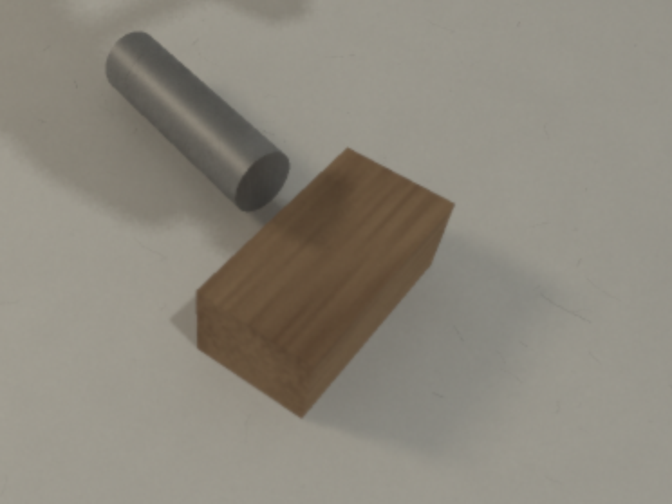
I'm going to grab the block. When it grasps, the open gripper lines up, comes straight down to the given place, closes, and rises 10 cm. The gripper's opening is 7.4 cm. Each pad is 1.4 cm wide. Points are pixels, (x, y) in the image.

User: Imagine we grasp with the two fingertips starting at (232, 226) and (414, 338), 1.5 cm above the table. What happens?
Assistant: It's held firmly, and lifts cleanly.
